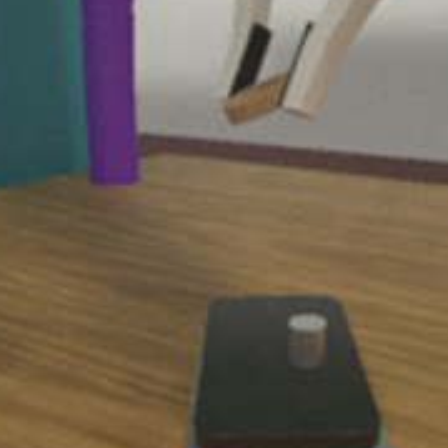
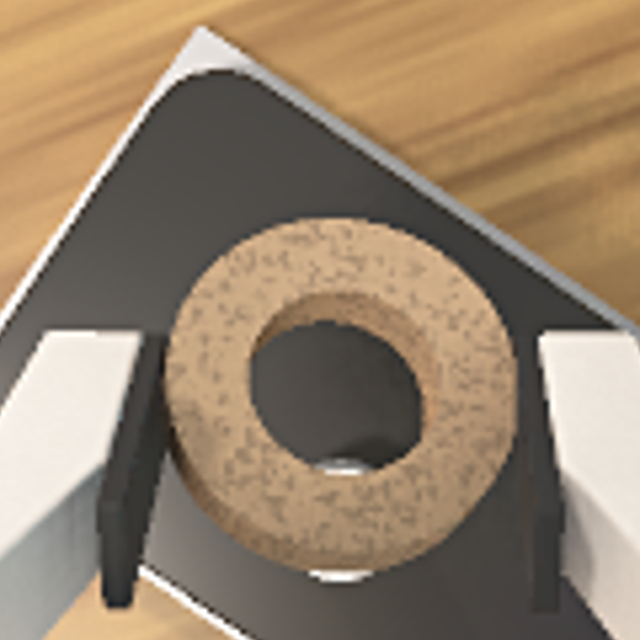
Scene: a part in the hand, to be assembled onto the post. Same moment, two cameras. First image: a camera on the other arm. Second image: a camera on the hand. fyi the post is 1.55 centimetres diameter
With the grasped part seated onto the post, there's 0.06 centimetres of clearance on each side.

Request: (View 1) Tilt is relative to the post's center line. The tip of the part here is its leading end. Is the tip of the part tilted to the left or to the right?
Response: The tip is tilted to the right.

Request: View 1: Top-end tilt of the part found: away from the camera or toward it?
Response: The top end is tilted 6° toward the camera.

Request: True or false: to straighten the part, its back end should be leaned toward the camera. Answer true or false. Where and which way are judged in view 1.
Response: false

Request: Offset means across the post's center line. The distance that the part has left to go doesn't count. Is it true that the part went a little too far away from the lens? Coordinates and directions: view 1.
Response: No

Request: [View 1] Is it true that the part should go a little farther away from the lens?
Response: Yes

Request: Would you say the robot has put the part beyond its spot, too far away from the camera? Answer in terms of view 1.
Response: No

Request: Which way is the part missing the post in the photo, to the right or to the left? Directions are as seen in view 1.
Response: It's missing it to the left.

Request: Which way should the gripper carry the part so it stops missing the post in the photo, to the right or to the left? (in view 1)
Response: It should carry it to the right.

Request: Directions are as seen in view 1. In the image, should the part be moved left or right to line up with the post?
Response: Right
